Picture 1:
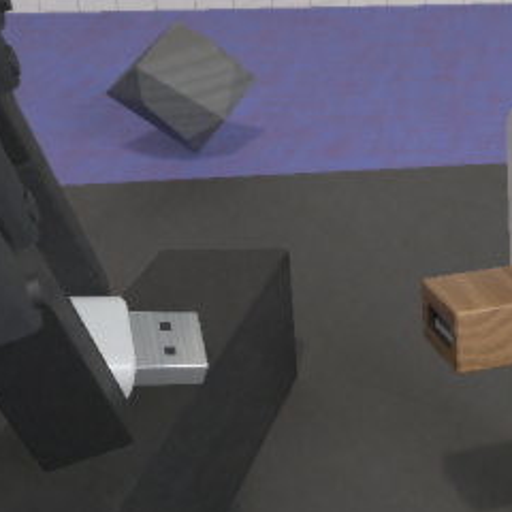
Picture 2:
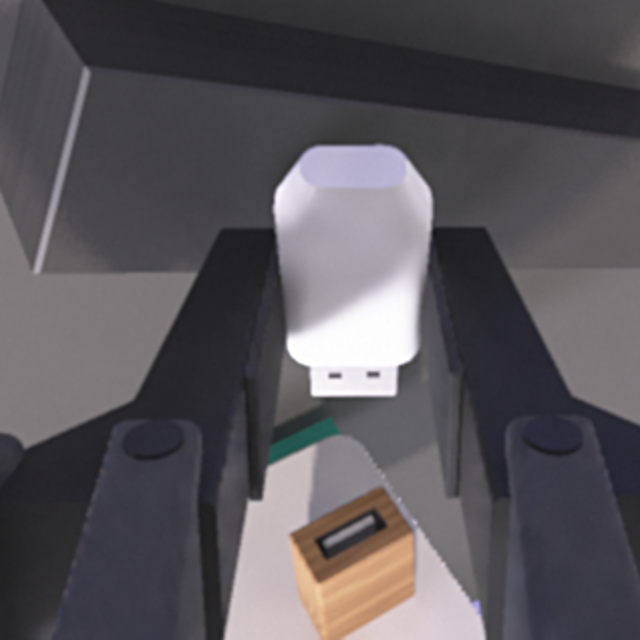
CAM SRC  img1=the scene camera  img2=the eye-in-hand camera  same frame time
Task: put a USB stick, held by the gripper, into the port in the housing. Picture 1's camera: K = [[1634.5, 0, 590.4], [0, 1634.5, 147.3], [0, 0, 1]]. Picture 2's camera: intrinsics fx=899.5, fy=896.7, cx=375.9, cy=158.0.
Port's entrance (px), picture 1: (438, 326)
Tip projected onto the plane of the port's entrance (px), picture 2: (366, 541)
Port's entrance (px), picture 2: (351, 533)
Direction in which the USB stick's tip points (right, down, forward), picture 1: [0.88, 0.05, 0.47]

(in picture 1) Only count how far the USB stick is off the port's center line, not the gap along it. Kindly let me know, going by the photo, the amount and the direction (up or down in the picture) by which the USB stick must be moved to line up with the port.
Down, 3.1 mm

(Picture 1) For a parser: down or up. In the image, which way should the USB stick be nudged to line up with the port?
down
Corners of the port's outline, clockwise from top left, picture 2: (313, 539), (375, 505), (389, 526), (326, 561)
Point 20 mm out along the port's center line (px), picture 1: (325, 345)

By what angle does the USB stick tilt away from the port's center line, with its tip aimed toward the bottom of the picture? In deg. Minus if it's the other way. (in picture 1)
9

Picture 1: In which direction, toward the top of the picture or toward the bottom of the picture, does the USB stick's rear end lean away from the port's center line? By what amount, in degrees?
9 degrees up

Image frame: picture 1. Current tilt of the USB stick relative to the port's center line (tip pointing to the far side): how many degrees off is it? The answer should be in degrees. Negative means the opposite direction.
6

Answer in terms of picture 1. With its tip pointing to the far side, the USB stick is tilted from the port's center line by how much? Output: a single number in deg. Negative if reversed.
6
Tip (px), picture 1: (200, 347)
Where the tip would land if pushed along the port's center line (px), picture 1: (435, 308)
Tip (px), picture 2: (354, 382)

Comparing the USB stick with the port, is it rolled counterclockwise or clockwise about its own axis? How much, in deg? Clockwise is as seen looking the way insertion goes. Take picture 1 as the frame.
29 degrees clockwise

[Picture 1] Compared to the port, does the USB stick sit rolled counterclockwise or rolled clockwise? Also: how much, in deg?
29 degrees clockwise
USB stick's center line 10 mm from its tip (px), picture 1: (138, 348)

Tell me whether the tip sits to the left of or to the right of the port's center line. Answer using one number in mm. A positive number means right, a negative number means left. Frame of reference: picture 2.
2.5
